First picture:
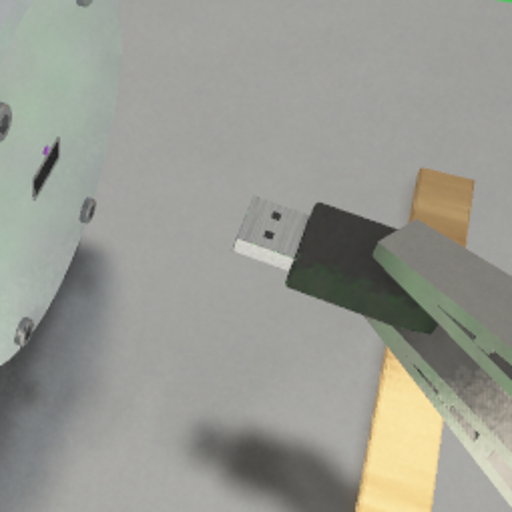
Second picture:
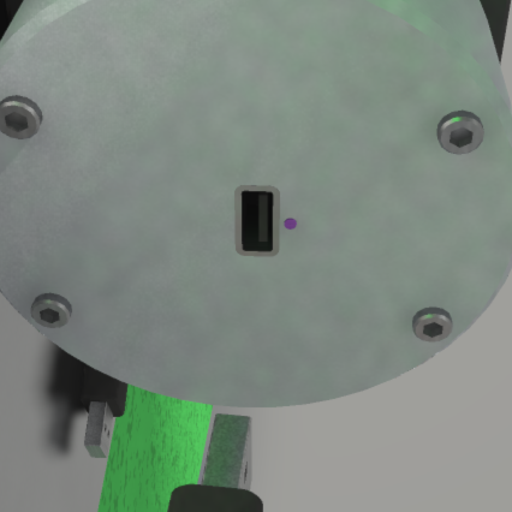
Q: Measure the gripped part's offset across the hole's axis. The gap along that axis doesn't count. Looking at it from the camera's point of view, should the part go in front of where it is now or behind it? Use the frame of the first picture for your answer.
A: front

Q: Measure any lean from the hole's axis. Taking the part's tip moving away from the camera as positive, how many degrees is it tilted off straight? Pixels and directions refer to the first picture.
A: -2.3°

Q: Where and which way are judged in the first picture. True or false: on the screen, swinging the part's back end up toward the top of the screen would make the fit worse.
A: False

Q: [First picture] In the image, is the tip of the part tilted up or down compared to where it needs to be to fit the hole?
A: up

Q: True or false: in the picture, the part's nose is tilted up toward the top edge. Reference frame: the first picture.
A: True

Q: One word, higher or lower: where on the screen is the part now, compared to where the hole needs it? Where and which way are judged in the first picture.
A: higher

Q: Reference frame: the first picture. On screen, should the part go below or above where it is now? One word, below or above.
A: below

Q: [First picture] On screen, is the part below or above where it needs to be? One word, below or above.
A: above
